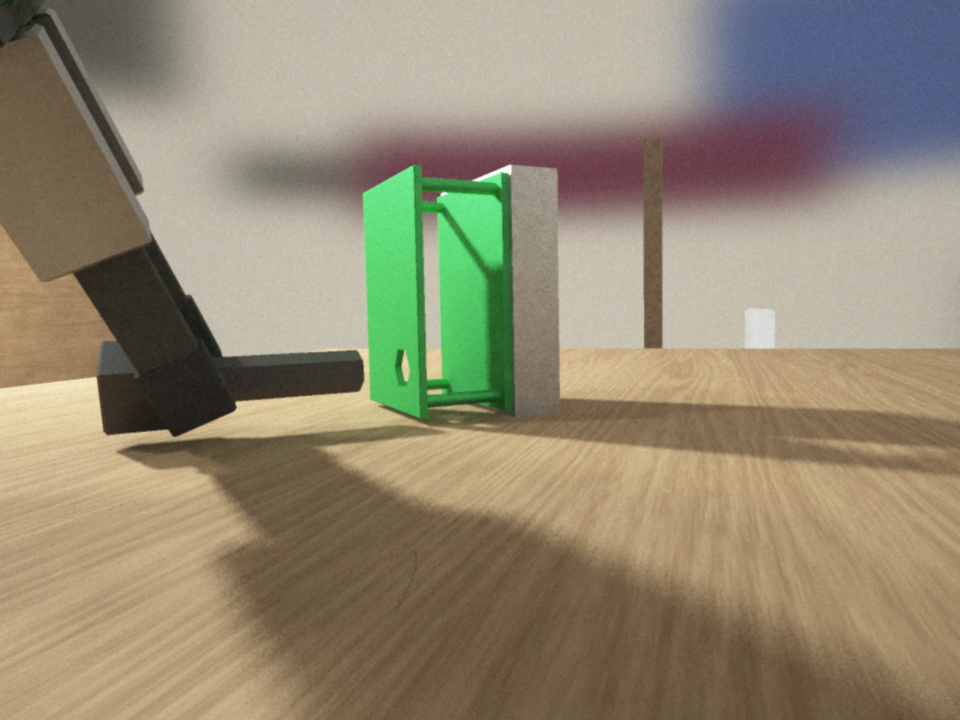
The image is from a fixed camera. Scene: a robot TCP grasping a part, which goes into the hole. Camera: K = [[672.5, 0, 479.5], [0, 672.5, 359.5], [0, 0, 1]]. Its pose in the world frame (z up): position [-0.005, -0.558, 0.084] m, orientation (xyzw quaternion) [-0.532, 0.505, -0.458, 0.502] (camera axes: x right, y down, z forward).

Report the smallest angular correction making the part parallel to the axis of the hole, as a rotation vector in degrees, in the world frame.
[0, 0, 2]
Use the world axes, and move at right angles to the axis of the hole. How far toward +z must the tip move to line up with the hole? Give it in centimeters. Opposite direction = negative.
-0.02
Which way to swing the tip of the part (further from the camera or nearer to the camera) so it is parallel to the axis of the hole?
further
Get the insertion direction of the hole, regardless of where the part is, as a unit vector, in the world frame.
[0.51, -0.86, 0.00]
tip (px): [360, 370]
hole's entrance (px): [401, 368]
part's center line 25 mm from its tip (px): [292, 375]
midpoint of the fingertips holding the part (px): [198, 389]
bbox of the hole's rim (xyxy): [394, 349, 409, 388]
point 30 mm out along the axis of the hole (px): [325, 373]
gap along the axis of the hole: 1.68 cm
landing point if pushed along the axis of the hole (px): [402, 368]
